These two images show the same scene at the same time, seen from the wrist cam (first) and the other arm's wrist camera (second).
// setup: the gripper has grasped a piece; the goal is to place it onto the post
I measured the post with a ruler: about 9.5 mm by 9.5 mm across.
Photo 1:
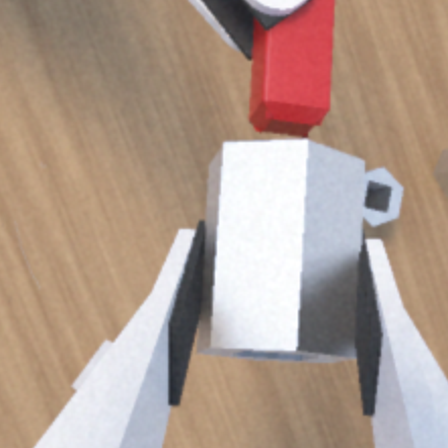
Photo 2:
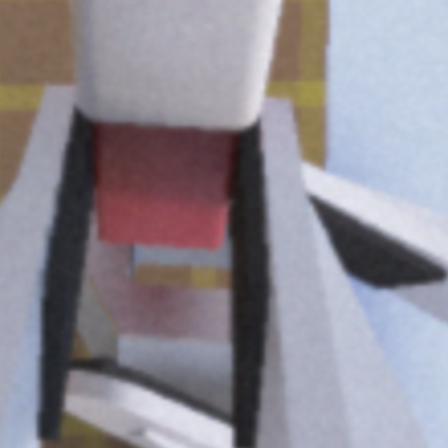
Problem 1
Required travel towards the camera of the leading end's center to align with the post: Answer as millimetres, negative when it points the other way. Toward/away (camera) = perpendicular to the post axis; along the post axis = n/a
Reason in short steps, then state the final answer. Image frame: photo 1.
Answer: Photo 1: leading end at [285, 161], post at [287, 128]
Photo 2: leading end at [193, 228], post at [162, 195]
Let g be the gap along the axis, d the offset away from photo 1's camera, and s the offset to the right in photo 1
s ≈ 0.0 mm
In photo 1 it looks 4.3 mm out along the axis: 0.95 g + 0.32 d = 4.3
In photo 2 it looks 2.7 mm across the axis (right is positive): -0.97 d + 0.24 s = 2.7
Solving: g = 5.5 mm, d = -2.8 mm
Final answer: -2.8
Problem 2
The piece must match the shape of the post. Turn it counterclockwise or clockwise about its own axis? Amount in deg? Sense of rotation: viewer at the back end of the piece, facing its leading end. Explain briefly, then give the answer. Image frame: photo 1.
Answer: Across its leading end, its midline runs from [216, 152] to [351, 169]
Matched to the post, that would run from [216, 152] to [351, 169]
So it's rolled about 0°
Final answer: 0°
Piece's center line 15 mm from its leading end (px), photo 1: [279, 271]
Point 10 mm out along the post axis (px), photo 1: [283, 199]
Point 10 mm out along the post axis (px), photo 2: [159, 235]
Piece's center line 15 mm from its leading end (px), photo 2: [187, 282]
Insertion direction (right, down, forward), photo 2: [0.02, -0.34, -0.94]
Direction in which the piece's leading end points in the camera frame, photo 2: [0.02, -0.35, -0.94]
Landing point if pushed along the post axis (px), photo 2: [196, 206]
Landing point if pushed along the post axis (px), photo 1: [287, 121]
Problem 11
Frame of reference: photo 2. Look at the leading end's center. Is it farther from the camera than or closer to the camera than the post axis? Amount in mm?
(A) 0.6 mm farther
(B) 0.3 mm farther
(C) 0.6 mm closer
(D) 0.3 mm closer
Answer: C
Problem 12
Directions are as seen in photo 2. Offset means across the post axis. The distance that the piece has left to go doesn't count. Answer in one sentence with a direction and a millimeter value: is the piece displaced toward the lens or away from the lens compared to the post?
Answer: It is displaced 0.6 mm toward the lens.
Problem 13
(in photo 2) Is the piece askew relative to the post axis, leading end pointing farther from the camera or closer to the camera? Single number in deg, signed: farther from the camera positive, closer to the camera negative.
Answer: 0
